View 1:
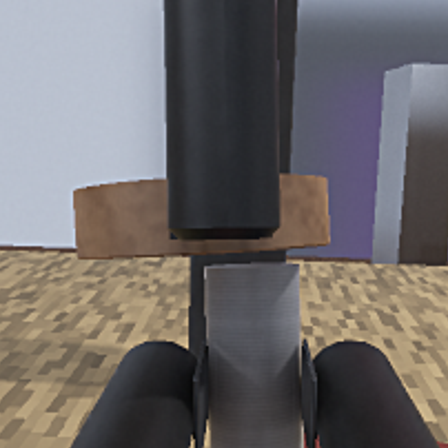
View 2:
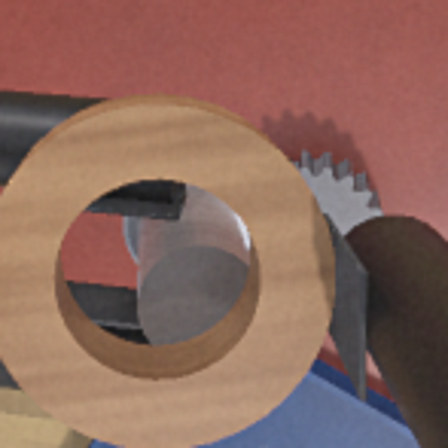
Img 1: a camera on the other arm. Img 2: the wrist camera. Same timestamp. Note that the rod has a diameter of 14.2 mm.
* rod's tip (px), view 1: (251, 265)
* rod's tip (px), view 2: (200, 306)
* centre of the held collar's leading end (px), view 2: (155, 254)
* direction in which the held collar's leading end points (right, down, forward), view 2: [0.02, -0.11, 0.99]
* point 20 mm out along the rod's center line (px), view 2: (213, 386)
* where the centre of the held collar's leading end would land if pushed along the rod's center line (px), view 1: (205, 268)
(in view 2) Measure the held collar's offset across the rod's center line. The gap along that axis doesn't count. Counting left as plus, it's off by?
4.3 mm
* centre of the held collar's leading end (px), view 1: (205, 251)
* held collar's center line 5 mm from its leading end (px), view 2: (156, 268)
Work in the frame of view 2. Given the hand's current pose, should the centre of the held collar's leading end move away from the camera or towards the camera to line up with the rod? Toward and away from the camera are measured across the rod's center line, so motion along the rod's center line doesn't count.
away
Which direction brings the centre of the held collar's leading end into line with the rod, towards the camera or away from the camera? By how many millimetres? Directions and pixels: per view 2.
away, 7.3 mm
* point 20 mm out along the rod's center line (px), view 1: (248, 131)
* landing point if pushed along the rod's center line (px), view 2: (155, 247)
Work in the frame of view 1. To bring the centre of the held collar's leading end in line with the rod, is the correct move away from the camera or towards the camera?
away
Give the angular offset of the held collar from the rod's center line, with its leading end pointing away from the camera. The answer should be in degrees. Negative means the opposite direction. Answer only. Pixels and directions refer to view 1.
0
